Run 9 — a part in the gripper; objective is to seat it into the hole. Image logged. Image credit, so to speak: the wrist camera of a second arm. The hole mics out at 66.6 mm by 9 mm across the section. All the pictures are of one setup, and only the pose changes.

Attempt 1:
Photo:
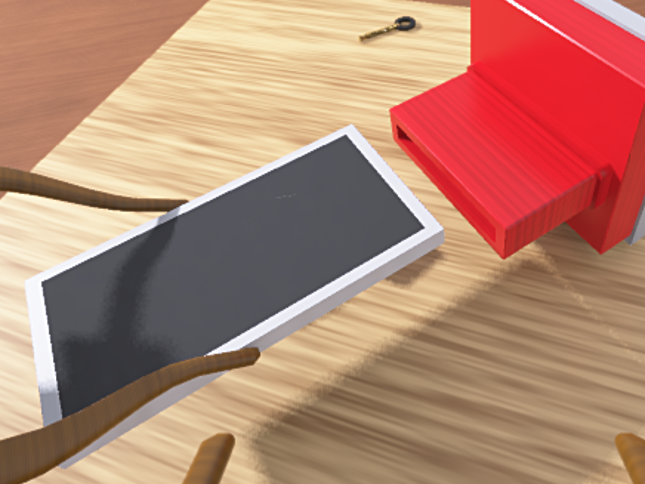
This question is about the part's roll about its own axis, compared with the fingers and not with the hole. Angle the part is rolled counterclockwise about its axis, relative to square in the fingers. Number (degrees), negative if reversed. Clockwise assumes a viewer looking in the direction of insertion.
0

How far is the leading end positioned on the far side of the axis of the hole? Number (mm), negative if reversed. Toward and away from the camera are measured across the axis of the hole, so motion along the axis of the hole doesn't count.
-3
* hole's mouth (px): (441, 178)
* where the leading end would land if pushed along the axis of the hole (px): (433, 157)

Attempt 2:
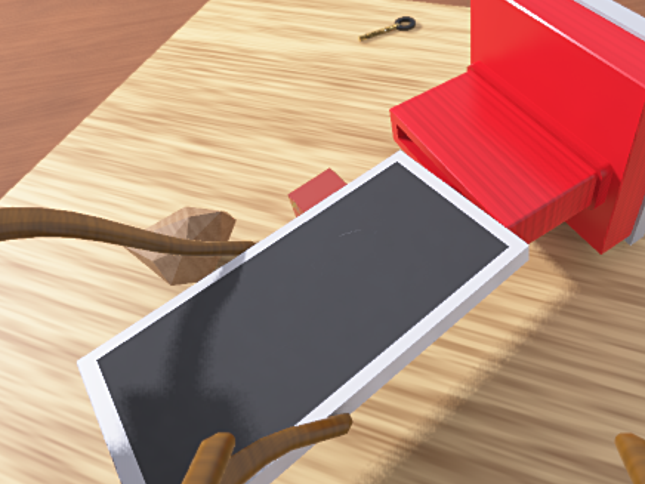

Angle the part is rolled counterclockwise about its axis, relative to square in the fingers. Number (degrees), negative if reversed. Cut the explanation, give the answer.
0

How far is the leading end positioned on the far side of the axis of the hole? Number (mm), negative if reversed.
-17
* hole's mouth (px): (441, 178)
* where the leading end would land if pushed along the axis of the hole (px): (469, 194)

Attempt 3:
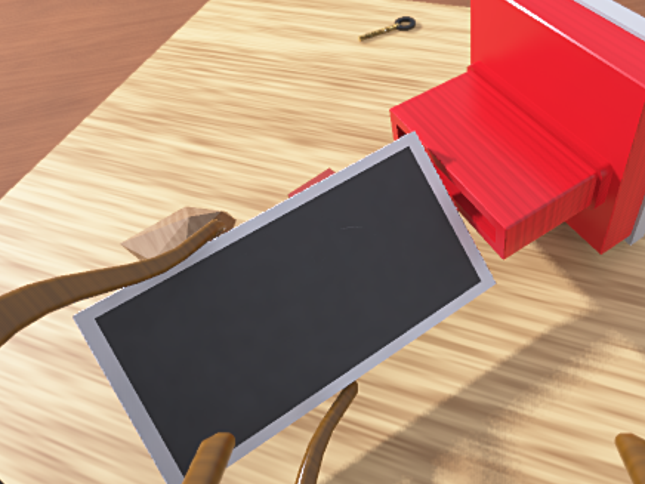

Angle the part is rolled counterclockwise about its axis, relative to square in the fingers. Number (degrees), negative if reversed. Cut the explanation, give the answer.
0

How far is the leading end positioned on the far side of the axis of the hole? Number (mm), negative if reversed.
-3
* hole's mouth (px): (441, 178)
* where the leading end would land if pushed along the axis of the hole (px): (458, 203)
